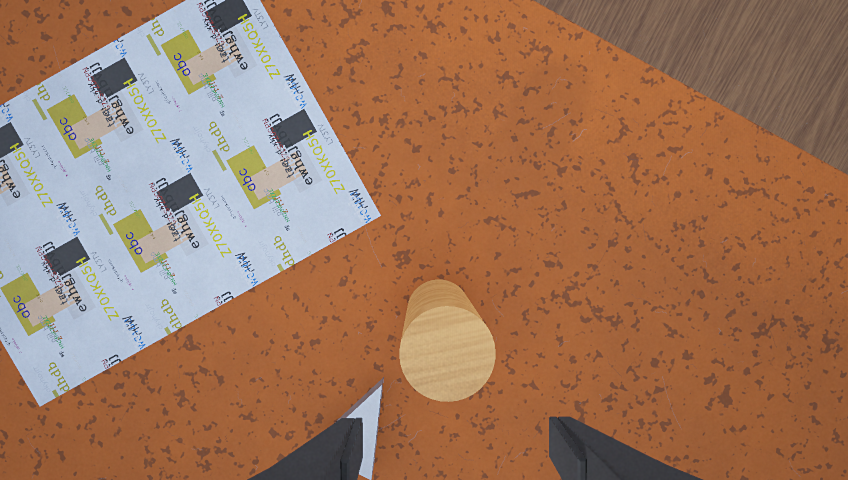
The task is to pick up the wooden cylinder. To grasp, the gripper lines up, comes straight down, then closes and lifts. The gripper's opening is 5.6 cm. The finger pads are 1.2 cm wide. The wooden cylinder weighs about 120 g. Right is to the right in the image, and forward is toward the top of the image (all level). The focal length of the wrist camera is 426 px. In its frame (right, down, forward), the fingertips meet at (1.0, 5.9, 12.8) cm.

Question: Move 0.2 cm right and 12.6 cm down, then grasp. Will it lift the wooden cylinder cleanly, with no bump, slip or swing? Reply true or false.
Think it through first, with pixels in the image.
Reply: Open fingertips: (394, 334) and (488, 333)
Their height above the table: 6.9 cm
Way in: clear.
The fingers overlap it by 4.4 cm from their tips.
Width at the pads: 4.7 cm
Once gripped, the pads press on it head-on.
Weight: about 120 g
Center of mass: (442, 327), 0.1 cm horizontally from the middle of where it's gripped
The pads can hold that.
Answer: true

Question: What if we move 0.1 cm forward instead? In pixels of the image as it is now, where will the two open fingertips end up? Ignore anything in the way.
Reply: (363, 433) and (548, 432)

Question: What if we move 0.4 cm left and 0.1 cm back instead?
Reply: (351, 440) and (537, 439)

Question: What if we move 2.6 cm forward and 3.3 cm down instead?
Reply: (375, 325) and (523, 325)

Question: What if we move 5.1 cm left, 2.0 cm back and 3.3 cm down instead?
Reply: (241, 447) and (389, 446)

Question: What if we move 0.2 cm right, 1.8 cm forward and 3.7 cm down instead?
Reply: (382, 344) and (527, 344)

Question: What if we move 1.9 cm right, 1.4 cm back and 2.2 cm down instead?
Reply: (425, 446) and (583, 445)
